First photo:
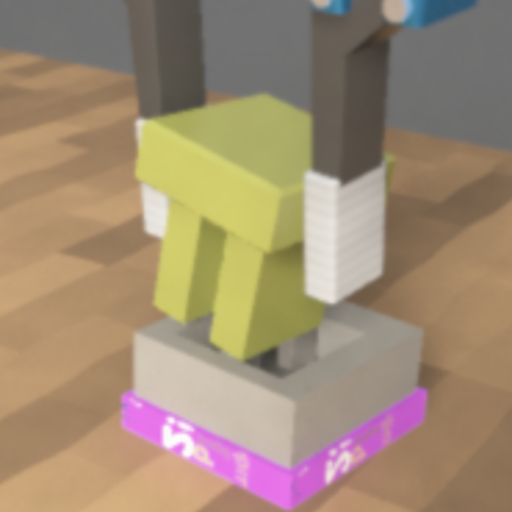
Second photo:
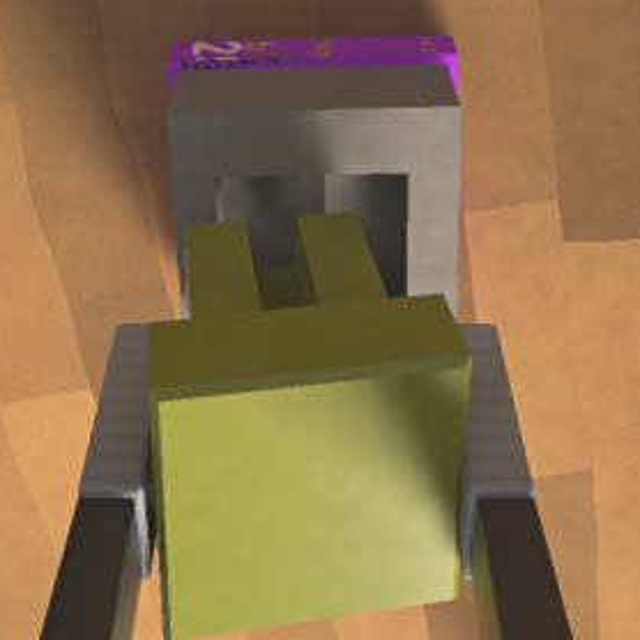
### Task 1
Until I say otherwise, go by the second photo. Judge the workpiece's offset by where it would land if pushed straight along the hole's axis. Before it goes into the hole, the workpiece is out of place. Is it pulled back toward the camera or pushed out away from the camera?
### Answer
Pushed out
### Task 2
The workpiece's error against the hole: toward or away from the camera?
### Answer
Away
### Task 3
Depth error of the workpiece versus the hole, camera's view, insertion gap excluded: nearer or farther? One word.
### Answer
farther
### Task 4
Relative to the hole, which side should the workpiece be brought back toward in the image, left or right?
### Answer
Right
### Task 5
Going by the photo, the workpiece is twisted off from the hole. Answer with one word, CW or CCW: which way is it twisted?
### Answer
CW
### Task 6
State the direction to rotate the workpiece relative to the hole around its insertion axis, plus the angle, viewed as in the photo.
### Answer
counterclockwise, 2°
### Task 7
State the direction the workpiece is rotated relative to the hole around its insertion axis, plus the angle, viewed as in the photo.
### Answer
clockwise, 2°
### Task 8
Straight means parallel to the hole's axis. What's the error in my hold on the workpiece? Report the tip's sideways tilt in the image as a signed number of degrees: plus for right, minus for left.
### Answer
-9°
